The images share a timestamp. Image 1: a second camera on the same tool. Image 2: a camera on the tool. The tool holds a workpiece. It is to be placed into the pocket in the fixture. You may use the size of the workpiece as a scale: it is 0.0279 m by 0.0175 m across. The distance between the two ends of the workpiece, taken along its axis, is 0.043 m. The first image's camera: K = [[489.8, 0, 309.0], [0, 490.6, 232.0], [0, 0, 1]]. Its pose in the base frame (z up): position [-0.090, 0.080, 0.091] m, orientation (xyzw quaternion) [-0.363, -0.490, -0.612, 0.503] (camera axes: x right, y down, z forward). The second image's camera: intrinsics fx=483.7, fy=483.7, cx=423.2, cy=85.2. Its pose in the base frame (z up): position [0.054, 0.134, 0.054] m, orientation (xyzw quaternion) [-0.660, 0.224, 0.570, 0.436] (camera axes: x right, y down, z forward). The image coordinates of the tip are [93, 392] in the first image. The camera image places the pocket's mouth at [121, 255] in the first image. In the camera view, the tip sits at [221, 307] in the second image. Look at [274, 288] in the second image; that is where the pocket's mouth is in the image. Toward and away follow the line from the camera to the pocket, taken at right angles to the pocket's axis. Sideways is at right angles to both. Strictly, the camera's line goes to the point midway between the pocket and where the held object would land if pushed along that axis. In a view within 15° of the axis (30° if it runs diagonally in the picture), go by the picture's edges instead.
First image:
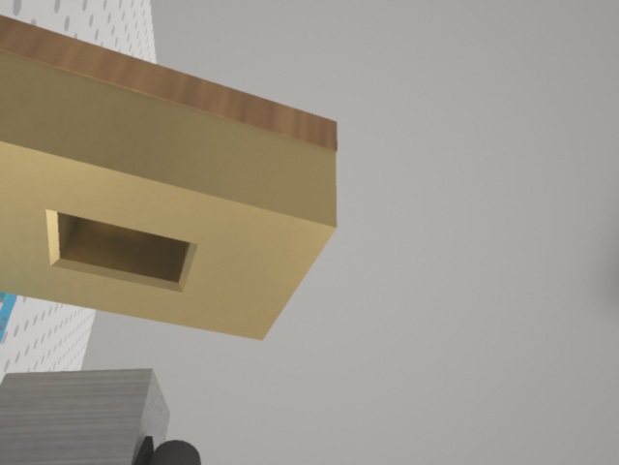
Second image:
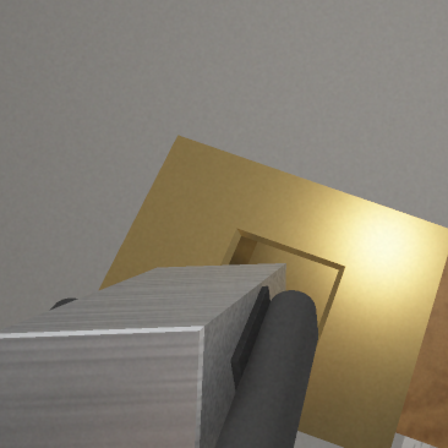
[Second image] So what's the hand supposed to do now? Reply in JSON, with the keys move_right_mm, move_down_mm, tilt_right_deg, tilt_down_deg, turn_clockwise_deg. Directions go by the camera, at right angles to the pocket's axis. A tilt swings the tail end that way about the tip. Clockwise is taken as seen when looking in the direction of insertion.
{"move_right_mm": 3.8, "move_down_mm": -0.9, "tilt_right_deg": 3, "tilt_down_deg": -9, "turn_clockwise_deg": 20}
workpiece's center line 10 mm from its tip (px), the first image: [78, 441]
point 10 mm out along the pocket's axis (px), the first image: [110, 289]
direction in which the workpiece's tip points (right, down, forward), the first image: [-0.04, -0.67, 0.74]
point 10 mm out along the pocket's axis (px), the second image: [266, 291]
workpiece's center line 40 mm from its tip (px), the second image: [104, 393]
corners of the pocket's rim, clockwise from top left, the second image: [239, 235], [338, 270], [311, 344], [208, 307]
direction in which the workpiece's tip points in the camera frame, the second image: [-0.02, 0.16, 0.99]
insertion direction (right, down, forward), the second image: [-0.08, 0.31, 0.95]
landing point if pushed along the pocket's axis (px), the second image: [260, 292]
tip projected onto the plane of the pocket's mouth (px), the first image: [136, 253]
